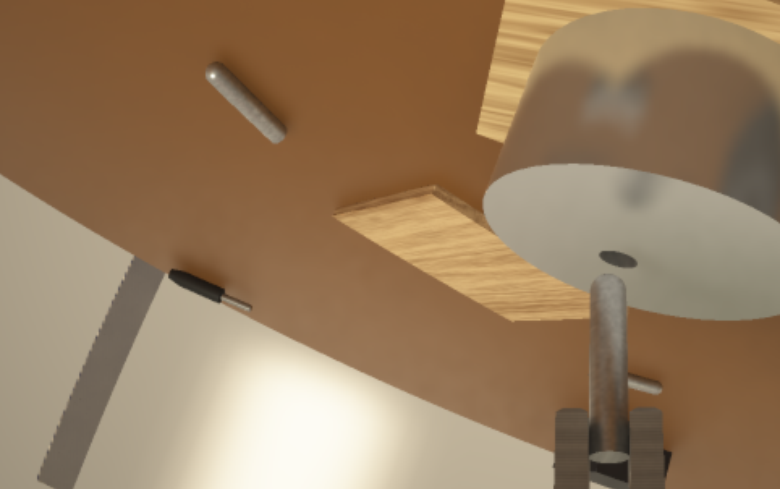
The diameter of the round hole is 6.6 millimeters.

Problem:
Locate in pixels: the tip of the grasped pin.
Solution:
x=608, y=276
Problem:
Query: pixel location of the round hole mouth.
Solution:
x=618, y=259
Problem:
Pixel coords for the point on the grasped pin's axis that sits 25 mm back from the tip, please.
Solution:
x=609, y=430
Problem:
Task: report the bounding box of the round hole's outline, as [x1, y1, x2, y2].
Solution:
[599, 250, 637, 268]
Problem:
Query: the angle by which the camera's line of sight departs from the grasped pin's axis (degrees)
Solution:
60°
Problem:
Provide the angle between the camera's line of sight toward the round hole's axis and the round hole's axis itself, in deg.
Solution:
69°
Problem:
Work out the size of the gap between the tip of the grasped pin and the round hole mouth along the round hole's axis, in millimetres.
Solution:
6.3 mm
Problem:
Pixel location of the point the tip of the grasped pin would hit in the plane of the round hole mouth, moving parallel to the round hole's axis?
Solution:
x=618, y=239
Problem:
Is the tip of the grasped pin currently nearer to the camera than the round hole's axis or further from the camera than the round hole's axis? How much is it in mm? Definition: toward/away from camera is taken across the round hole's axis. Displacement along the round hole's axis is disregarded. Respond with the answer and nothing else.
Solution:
Nearer, 8.1 mm
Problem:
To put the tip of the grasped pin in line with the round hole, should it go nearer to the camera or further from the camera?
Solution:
Further
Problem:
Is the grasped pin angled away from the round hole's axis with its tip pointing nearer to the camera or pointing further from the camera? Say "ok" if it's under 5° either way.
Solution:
Further
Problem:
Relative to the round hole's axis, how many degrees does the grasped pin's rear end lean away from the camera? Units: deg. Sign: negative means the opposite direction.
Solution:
-11
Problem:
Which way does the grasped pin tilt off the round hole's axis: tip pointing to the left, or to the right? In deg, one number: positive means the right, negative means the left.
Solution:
-14
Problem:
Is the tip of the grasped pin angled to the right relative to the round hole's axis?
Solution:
No
